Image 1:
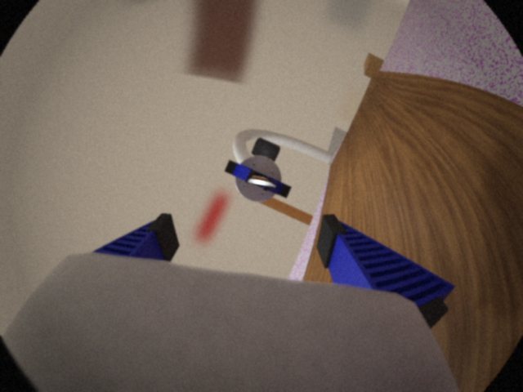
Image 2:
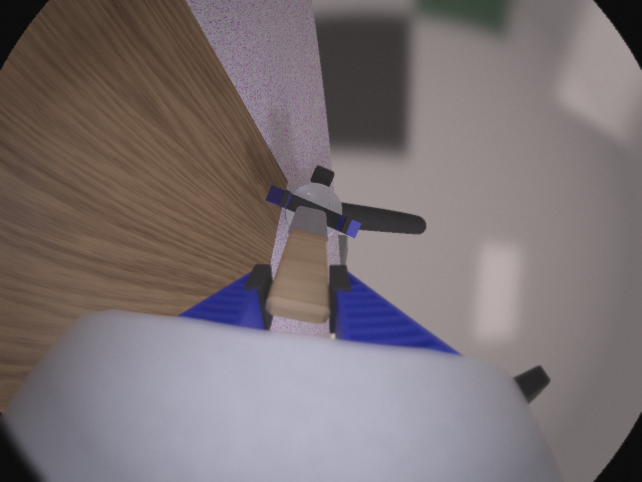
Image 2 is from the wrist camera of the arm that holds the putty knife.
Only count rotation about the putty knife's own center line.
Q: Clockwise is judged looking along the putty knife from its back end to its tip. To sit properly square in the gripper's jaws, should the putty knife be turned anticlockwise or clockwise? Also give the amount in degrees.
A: 13 deg anticlockwise
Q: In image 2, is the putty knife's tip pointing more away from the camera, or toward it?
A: away
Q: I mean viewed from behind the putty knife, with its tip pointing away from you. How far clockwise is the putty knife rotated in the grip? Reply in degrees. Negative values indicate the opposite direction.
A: 13
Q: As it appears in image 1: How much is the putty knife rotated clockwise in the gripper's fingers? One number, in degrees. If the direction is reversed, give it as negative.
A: -13
